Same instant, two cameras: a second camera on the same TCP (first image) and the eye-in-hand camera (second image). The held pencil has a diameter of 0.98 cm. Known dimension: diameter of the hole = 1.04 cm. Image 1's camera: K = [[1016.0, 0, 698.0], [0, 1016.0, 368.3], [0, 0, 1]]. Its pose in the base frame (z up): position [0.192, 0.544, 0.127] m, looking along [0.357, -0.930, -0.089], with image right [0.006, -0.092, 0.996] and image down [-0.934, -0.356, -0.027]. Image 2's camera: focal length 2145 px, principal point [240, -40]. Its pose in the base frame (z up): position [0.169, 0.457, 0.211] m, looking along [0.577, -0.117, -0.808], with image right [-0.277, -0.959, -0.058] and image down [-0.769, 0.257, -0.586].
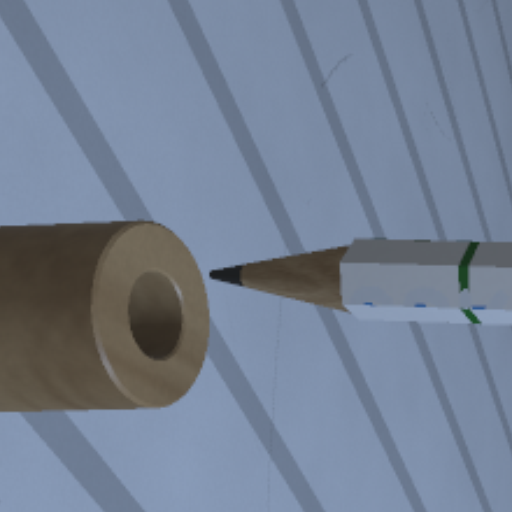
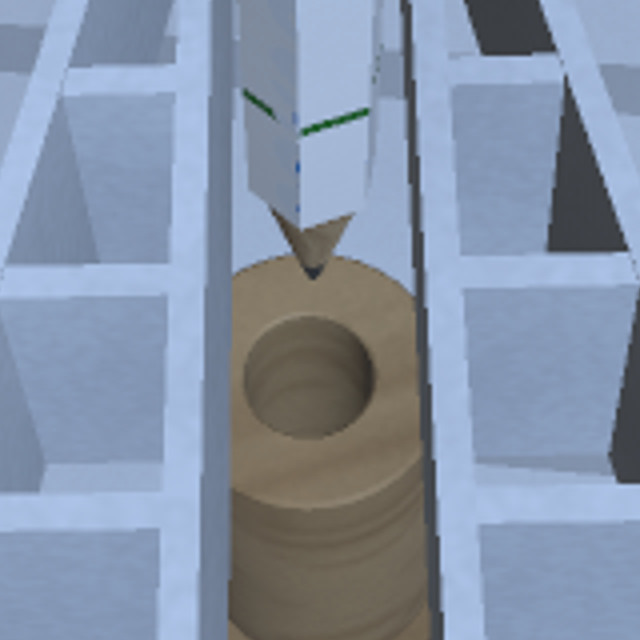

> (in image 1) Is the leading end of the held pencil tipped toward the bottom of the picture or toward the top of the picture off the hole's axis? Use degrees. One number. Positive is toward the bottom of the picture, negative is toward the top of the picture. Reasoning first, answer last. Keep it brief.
Leading end at [211, 274]
30 mm back along its center line: [448, 282]
If it were straight, that would be at [450, 265]
The difference has a component of 16.4 px toward the bottom of the picture
At about 8.42 px/mm, that's 16.4 / 8.42 = 1.9 mm
Its rear end leans asin(1.9 / 30) = 4° that way, so its leading end points toward the top of the picture
Answer: -4
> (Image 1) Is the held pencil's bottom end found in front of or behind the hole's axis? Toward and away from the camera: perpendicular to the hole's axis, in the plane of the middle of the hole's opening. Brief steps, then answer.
Image 1: leading end at [211, 274], hole at [158, 314]
Image 2: leading end at [313, 274], hole at [308, 373]
Let g be the gap along the axis, d the offset away from image 1's camera, and s the offset downward in image 1
s ≈ -4.6 mm
In image 1 it looks 6.0 mm out along the axis: 0.84 g + 0.54 d + 0.01 s = 6.0
In image 2 it looks 1.0 mm across the axis (right is positive): 0.77 d + 0.63 s = 1.0
Solving: g = 3.9 mm, d = 5.1 mm
Answer: behind
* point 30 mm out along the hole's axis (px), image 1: [404, 306]
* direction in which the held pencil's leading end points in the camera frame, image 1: [-0.99, -0.04, 0.11]
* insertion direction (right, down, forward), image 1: [-1.00, 0.03, 0.09]
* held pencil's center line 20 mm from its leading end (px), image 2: [312, 160]
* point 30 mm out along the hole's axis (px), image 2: [294, 185]
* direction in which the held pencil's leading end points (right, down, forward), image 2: [0.03, 0.53, 0.84]
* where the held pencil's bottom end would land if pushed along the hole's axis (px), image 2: [314, 296]
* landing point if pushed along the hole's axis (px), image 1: [180, 275]
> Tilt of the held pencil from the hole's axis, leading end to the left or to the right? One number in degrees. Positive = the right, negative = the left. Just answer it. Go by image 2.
-1
